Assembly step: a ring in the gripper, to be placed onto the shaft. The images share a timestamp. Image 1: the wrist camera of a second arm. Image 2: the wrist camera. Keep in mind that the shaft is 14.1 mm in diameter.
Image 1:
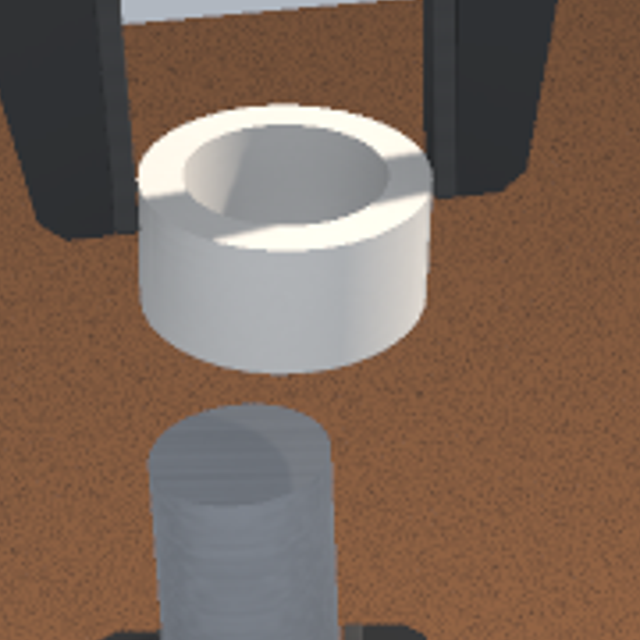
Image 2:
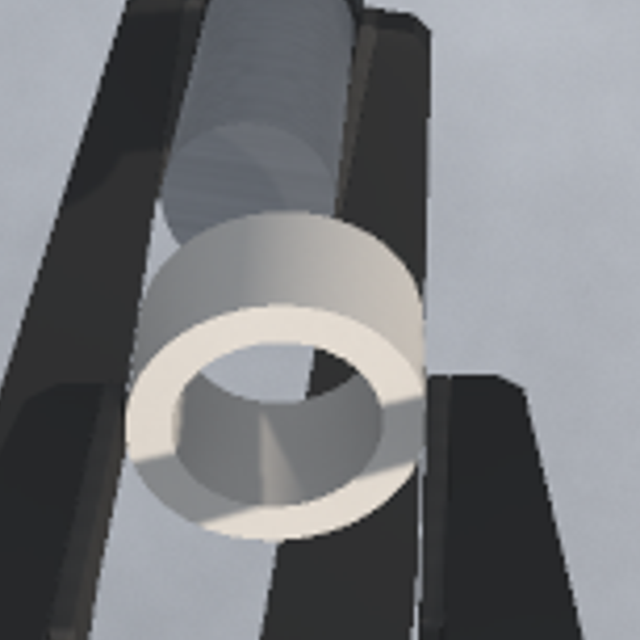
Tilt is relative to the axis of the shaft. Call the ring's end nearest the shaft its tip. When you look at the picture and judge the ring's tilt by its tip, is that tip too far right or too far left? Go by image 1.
The tip is too far left.
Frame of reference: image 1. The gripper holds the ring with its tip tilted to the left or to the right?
The tip is tilted to the left.
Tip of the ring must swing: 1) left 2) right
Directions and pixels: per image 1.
2
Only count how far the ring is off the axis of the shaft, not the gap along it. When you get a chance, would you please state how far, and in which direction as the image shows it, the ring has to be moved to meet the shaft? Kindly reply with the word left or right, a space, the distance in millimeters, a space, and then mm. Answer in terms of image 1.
left 4 mm
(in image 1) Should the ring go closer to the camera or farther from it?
Farther
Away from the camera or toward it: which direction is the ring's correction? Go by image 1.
Away from the camera.
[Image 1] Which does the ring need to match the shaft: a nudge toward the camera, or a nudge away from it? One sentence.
It needs a nudge away from the camera.
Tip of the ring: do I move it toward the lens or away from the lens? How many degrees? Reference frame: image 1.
Toward the lens, 5.5°
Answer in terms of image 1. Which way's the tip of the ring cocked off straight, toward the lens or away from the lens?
Away
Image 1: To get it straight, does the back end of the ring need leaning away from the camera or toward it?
Away from the camera
